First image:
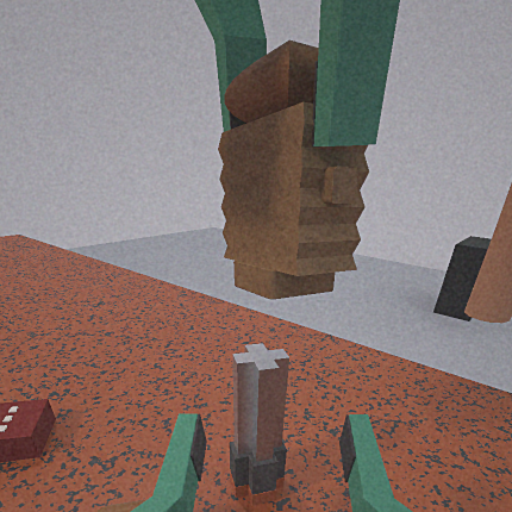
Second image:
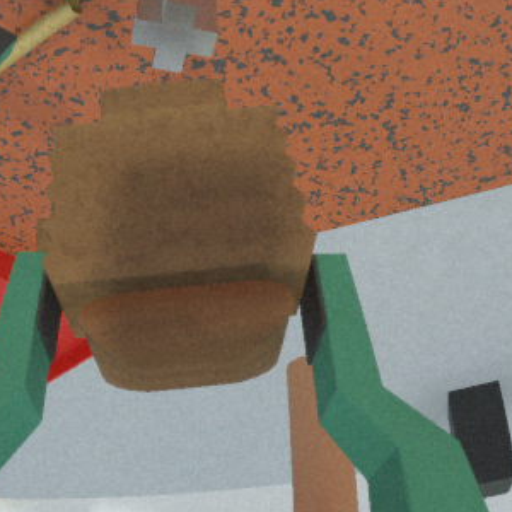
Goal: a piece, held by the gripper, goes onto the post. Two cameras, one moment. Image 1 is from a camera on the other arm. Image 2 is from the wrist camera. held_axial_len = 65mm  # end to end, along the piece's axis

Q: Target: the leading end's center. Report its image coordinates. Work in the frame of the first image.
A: x=282, y=288

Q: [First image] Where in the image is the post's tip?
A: x=261, y=355

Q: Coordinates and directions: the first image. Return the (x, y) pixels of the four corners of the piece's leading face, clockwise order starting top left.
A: x=232, y=285, x=291, y=279, x=335, y=291, x=270, y=300

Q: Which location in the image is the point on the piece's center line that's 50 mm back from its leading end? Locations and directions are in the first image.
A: x=286, y=120

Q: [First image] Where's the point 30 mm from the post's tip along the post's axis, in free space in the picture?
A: x=263, y=283

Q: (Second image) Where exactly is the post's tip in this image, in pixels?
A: x=174, y=38

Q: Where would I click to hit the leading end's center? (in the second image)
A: x=164, y=126

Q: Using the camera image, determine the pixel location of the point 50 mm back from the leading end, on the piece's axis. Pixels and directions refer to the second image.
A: x=185, y=305

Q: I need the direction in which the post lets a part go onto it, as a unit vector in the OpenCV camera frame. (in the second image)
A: [0.03, -0.80, 0.60]

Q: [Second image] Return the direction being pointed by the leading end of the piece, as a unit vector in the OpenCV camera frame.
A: [-0.08, -0.81, 0.58]

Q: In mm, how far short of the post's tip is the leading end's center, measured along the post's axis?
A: 28 mm

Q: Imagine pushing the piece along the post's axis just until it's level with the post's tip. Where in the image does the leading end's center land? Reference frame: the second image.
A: x=168, y=60

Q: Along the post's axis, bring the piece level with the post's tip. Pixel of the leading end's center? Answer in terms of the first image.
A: x=278, y=354

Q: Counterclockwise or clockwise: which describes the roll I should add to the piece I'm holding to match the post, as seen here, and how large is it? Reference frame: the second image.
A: Clockwise, 14°.

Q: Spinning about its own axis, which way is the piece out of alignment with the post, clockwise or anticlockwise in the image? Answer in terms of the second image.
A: It's out anticlockwise.

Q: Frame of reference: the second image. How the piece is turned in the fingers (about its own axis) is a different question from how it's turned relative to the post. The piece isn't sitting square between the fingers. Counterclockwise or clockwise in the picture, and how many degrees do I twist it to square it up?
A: Clockwise, 2°

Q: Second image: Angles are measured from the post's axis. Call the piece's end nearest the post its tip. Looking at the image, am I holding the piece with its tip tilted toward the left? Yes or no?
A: Yes

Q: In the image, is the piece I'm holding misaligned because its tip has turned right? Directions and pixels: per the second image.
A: No

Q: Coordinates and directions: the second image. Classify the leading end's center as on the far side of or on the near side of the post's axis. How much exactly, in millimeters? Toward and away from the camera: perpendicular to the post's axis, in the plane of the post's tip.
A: Far side, 7 mm

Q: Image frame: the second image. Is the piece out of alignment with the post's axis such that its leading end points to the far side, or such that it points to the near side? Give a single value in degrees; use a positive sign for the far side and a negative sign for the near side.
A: -1

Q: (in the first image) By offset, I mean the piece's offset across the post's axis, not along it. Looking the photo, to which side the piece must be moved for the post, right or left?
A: Left

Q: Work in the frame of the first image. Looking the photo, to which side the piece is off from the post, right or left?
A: Right
